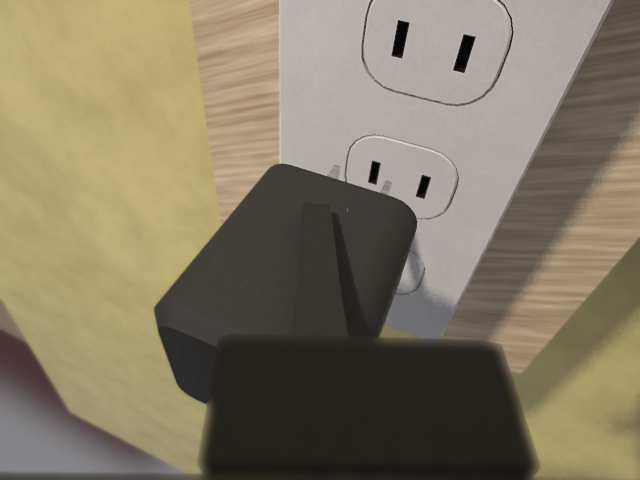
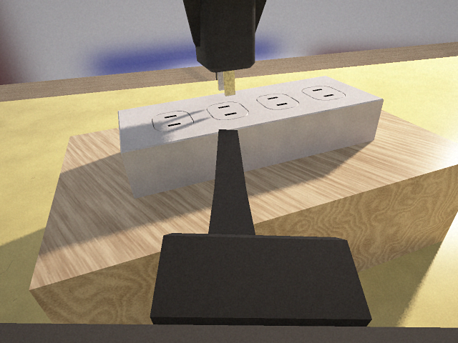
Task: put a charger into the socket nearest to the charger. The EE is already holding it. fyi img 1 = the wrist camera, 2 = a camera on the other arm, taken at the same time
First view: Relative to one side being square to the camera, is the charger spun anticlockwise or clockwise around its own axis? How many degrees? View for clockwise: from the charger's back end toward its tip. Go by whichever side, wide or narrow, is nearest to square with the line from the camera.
anticlockwise, 15°
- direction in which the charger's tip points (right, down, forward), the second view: [0.05, 0.85, 0.53]
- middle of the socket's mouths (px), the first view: (398, 179)
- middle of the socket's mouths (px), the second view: (227, 110)
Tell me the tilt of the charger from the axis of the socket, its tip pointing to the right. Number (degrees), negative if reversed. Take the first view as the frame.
+1
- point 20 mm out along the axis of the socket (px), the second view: (225, 76)
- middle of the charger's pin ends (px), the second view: (226, 92)
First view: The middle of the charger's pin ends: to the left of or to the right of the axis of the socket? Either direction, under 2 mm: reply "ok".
left
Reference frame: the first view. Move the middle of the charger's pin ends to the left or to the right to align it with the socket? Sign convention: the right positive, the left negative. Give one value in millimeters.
+7.8
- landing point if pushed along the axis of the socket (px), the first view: (371, 163)
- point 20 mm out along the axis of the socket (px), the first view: (375, 232)
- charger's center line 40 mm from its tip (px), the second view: (222, 19)
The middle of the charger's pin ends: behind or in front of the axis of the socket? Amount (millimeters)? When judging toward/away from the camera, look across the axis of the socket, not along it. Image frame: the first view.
in front, 1.3 mm
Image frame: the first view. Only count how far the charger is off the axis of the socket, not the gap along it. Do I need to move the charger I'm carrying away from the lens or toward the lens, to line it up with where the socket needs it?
I need to move it away from the lens.
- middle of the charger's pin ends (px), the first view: (361, 182)
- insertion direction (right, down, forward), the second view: [0.06, 0.83, 0.55]
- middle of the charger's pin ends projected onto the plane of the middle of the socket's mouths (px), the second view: (227, 105)
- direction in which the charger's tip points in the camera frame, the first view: [0.38, -0.65, 0.66]
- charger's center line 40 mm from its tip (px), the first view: (290, 310)
